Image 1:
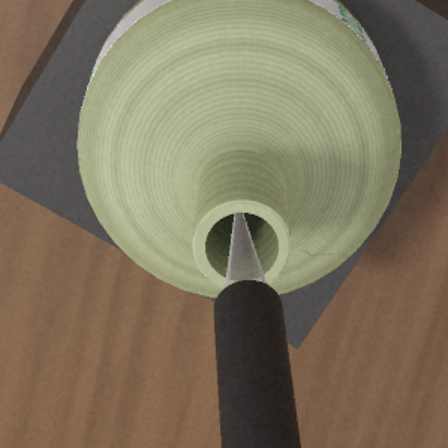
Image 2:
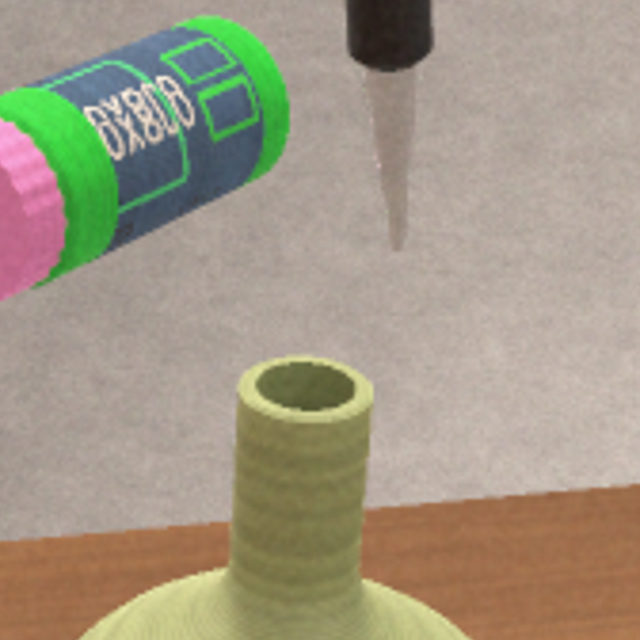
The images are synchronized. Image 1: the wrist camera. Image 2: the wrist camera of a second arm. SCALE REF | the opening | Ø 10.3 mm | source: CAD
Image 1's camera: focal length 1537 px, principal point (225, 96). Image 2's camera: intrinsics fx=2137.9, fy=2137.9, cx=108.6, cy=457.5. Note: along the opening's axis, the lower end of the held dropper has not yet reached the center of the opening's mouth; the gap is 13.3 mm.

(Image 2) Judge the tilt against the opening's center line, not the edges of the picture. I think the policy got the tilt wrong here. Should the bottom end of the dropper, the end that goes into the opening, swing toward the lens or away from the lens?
toward

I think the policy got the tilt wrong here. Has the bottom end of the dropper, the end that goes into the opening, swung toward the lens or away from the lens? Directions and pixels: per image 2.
away

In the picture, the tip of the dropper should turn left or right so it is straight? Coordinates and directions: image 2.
left

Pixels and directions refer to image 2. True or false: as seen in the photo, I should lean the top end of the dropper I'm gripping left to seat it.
False

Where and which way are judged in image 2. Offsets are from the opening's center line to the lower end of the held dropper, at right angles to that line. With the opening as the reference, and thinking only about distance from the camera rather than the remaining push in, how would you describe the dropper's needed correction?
Closer to the camera

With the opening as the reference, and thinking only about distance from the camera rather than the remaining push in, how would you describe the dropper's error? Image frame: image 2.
Further from the camera than the target

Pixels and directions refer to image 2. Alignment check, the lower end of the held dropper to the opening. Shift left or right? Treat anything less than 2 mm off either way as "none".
Left

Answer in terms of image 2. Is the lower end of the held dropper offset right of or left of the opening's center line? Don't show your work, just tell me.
Right

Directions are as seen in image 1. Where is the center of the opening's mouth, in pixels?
(242, 247)

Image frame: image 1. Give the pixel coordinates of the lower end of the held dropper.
(238, 214)

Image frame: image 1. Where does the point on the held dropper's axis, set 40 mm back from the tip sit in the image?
(256, 402)

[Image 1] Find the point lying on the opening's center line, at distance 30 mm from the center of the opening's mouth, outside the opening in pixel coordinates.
(244, 341)

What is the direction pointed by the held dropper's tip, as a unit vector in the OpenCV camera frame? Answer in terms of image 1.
[-0.04, -0.43, 0.90]

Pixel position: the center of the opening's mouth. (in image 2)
(306, 386)

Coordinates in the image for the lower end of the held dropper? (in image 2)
(397, 249)

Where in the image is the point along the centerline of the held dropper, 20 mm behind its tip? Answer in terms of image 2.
(391, 68)

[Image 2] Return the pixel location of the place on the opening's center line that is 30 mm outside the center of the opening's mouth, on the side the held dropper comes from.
(324, 108)

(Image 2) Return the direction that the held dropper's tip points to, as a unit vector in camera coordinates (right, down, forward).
[0.11, 0.80, 0.59]

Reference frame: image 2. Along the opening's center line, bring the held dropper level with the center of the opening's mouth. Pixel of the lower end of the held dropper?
(387, 365)

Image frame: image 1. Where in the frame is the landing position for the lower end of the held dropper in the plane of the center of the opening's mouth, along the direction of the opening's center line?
(238, 180)

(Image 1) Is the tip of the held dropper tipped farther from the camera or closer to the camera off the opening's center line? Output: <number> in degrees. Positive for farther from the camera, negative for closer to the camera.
-9

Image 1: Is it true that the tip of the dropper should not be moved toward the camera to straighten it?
Yes
